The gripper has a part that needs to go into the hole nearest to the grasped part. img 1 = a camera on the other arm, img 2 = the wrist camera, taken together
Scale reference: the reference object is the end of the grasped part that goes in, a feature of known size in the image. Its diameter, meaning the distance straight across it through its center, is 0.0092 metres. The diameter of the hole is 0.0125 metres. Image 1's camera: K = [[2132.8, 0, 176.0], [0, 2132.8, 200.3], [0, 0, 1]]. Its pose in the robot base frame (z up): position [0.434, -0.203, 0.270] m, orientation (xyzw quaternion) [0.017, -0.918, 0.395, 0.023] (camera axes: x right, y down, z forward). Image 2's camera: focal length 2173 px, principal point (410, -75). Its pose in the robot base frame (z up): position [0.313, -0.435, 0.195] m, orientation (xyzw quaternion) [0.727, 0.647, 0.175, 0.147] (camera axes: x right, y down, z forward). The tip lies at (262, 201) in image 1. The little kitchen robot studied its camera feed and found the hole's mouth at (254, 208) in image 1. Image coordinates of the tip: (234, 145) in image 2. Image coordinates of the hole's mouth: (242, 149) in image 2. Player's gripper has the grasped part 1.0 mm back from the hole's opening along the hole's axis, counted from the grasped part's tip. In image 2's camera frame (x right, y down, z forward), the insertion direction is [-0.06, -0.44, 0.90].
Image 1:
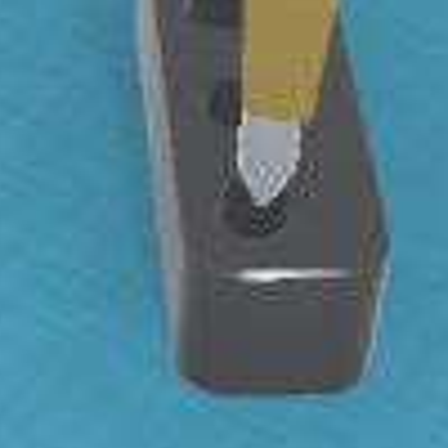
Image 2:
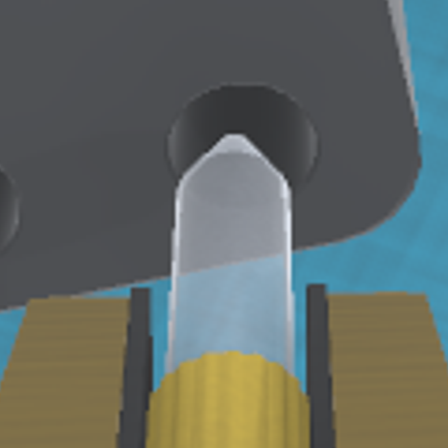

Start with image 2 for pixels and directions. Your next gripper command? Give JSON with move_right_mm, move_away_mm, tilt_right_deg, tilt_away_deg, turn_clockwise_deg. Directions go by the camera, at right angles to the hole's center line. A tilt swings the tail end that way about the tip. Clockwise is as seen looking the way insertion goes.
{"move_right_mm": 0.7, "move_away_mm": 1.0, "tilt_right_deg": 0, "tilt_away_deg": 0, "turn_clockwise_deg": 0}
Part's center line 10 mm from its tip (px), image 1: (267, 155)
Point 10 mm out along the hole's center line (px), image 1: (259, 162)
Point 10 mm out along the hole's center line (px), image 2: (242, 215)
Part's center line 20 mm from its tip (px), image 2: (231, 285)
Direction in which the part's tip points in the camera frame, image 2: [-0.06, -0.44, 0.89]
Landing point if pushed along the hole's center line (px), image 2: (234, 139)
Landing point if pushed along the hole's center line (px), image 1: (261, 206)
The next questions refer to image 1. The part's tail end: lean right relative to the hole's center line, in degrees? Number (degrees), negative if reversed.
0
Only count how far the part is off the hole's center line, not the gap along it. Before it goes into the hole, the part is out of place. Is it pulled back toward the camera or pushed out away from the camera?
Pushed out
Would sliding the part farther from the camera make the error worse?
Yes
